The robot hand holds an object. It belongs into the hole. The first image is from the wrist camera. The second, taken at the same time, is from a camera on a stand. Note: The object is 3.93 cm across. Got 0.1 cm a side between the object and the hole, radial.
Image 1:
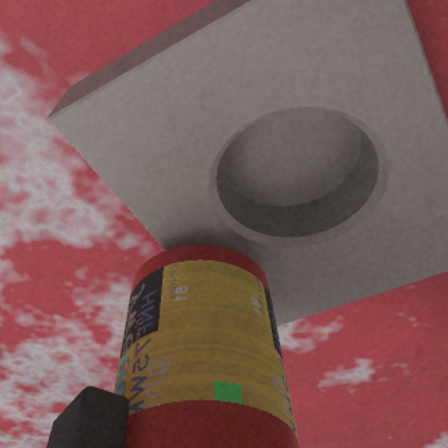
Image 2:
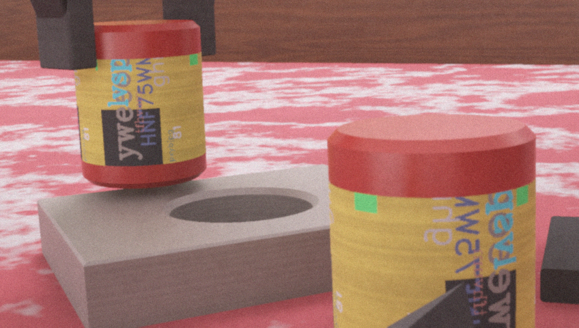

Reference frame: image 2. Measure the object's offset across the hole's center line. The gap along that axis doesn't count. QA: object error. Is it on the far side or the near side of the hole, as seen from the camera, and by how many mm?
Far side, 33 mm
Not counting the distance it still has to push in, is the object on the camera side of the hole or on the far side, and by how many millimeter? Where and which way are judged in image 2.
On the far side, 33 mm.
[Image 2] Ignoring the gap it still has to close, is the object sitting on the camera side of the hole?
No
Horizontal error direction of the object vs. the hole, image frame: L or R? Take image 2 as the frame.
L
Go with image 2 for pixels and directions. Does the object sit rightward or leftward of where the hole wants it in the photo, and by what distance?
Leftward, 28 mm
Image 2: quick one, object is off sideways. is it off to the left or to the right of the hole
to the left
